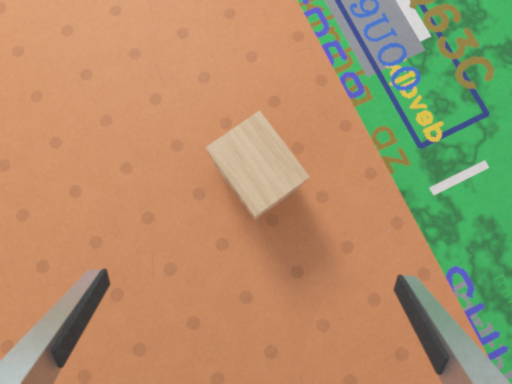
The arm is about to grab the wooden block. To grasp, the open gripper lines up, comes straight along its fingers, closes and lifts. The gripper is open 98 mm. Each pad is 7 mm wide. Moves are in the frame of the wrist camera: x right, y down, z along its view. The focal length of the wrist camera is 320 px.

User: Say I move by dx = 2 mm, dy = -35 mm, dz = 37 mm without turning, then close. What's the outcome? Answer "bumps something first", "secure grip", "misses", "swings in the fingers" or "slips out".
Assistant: secure grip
